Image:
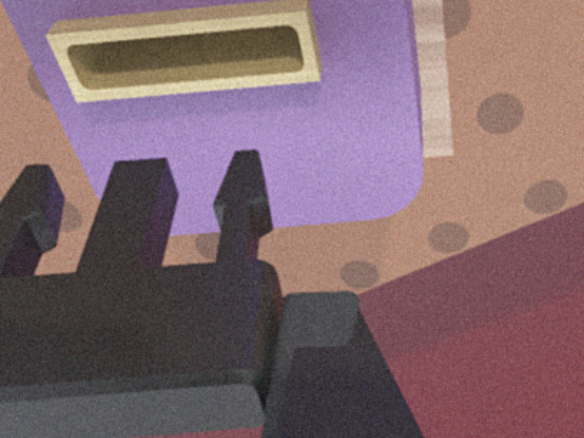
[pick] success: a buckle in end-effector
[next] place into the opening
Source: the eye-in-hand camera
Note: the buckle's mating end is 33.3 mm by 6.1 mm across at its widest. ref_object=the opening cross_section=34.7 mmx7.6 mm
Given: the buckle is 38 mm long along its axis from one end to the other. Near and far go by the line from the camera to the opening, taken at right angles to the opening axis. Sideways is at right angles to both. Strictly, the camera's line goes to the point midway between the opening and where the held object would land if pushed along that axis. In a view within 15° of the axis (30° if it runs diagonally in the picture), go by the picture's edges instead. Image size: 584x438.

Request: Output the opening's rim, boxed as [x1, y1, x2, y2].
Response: [62, 23, 306, 91]
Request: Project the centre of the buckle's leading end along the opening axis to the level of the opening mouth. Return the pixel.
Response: [185, 82]
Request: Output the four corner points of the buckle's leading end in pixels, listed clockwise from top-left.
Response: [22, 164], [258, 148], [267, 186], [41, 202]
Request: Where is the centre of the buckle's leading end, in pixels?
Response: [148, 176]
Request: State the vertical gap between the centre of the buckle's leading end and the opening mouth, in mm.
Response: 23.7 mm
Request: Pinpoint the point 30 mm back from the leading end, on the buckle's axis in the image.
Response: [96, 352]
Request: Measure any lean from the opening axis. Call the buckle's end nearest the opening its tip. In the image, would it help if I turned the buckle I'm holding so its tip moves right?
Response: Yes
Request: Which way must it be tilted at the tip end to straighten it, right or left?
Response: right
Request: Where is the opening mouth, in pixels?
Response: [186, 58]
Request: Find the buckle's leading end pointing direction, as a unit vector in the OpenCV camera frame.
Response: [-0.07, -0.71, 0.70]
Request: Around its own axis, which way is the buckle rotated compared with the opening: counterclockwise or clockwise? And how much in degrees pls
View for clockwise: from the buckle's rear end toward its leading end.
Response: clockwise, 3 degrees
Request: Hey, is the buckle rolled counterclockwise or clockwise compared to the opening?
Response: clockwise
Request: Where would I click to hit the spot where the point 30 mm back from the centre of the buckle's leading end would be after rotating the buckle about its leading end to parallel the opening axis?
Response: [78, 351]
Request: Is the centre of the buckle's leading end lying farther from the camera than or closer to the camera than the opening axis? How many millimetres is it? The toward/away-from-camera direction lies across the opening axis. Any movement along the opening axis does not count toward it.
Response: farther, 3.9 mm
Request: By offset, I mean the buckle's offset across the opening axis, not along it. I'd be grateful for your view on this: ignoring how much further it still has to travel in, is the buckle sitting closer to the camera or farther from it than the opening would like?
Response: farther
